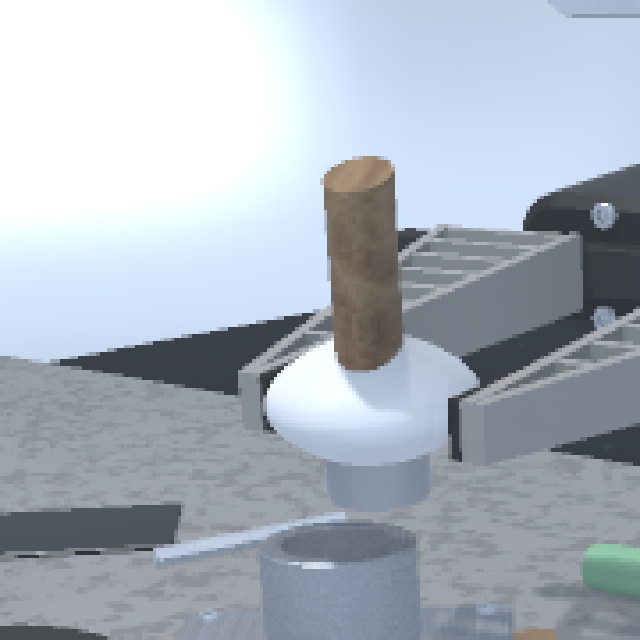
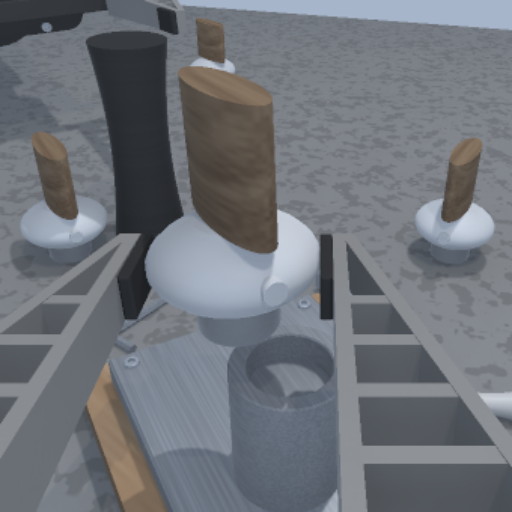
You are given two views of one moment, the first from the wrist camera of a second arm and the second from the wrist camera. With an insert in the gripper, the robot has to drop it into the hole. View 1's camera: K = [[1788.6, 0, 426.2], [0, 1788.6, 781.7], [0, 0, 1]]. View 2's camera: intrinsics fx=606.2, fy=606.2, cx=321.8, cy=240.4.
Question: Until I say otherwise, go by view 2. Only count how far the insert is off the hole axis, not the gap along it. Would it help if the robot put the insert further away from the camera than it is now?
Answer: No
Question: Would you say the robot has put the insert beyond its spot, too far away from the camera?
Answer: Yes
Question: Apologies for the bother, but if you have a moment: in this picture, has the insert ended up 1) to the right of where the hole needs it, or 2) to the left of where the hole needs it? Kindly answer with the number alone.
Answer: 2
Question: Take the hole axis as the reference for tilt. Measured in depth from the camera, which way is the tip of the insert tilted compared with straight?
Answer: Toward the camera
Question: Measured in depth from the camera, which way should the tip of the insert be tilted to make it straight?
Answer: Away from the camera
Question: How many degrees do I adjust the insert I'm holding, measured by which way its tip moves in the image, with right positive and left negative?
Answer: -1.6°
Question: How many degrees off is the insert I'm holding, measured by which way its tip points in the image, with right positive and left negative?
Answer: 1.6°
